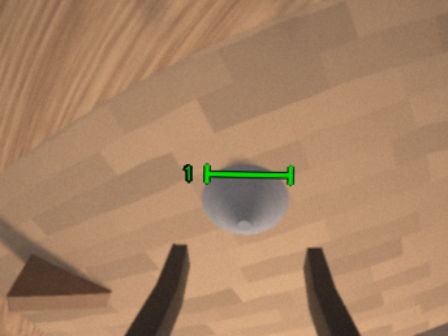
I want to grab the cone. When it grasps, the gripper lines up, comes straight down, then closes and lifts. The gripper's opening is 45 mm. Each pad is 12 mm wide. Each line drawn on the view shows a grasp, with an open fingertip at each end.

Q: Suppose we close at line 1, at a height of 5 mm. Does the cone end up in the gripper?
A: No.
